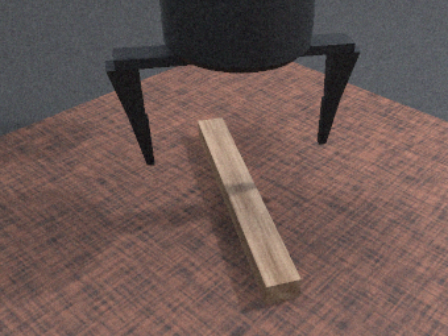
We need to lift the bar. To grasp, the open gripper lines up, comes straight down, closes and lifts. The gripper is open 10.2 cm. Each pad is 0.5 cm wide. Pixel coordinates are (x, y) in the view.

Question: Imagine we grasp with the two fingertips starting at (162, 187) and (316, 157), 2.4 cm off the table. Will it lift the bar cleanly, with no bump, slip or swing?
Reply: No.
